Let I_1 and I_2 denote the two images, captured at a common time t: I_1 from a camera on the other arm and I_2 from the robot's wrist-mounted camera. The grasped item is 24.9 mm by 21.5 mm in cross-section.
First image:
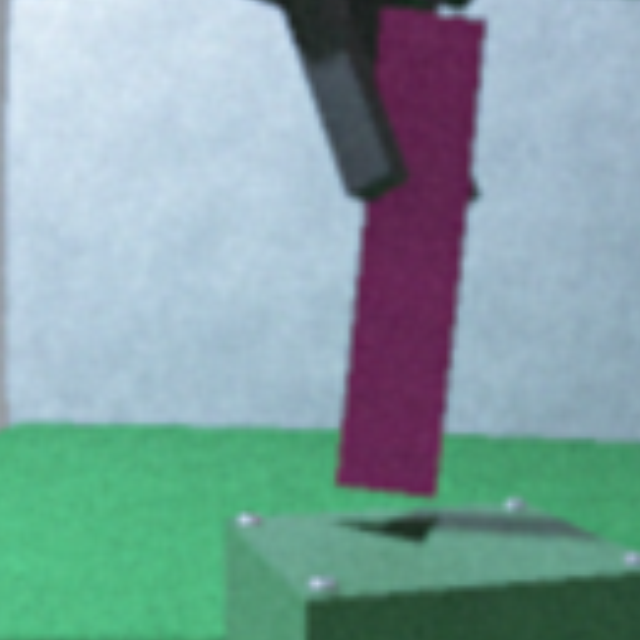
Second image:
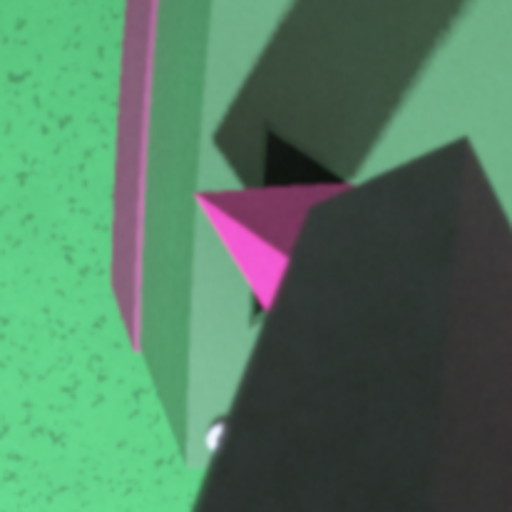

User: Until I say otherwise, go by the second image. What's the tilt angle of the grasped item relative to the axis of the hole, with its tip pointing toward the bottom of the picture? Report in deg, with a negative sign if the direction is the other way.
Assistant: +4
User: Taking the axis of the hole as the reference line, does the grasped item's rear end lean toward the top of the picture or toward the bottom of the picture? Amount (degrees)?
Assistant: 4° up
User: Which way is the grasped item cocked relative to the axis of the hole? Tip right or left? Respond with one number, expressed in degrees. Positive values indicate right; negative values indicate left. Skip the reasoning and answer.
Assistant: -1
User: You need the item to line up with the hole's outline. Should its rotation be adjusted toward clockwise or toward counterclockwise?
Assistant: It should be adjusted toward clockwise.
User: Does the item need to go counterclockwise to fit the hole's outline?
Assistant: No
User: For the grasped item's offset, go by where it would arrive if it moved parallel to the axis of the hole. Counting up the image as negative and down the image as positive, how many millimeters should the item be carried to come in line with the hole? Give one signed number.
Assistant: +1.3 mm
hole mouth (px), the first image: [396, 526]
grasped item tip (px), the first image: [387, 488]
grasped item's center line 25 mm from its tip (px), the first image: [398, 387]
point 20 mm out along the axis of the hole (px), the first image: [399, 445]
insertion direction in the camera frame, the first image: [-0.02, 0.97, 0.24]
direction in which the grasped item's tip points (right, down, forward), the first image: [-0.10, 0.97, 0.22]
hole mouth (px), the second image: [314, 226]
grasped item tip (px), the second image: [281, 237]
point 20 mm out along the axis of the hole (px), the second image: [355, 261]
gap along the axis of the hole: 8.1 mm
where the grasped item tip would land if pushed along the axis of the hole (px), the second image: [268, 224]
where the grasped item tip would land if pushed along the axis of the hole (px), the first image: [386, 520]
